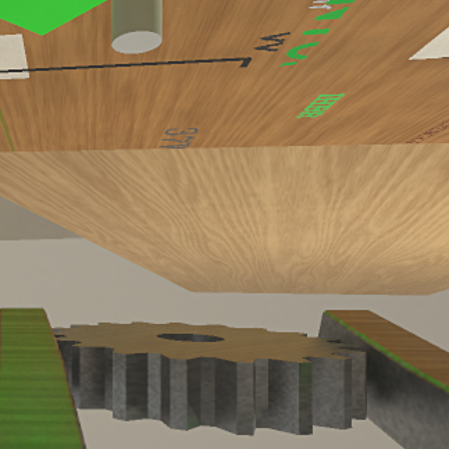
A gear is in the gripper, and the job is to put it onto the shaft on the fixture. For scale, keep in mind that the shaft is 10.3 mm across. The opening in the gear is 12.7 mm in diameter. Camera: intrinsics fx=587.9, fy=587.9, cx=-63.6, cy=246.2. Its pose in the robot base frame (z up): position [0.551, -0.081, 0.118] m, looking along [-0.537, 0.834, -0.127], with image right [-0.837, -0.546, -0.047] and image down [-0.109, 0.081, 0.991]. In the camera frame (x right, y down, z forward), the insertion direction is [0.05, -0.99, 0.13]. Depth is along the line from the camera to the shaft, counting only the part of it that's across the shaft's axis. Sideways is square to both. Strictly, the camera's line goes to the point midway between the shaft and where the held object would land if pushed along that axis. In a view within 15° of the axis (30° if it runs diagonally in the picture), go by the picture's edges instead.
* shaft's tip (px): (136, 42)

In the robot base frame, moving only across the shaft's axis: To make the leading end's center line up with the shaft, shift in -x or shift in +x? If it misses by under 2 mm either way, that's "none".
+x

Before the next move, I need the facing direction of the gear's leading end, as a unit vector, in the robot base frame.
[0.09, -0.07, -0.99]
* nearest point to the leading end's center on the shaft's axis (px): (135, 334)
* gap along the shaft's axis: 62.7 mm
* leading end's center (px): (189, 337)
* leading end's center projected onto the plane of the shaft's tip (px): (187, 43)

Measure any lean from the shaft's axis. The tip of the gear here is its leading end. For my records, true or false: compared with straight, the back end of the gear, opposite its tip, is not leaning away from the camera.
False

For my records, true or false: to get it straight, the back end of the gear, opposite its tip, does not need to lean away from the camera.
True

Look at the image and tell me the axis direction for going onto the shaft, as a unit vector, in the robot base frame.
[0.00, 0.00, -1.00]

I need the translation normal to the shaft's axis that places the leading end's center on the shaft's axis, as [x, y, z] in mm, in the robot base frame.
[8.5, 6.6, 0.0]
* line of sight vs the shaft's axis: 64 deg
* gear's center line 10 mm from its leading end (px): (190, 387)
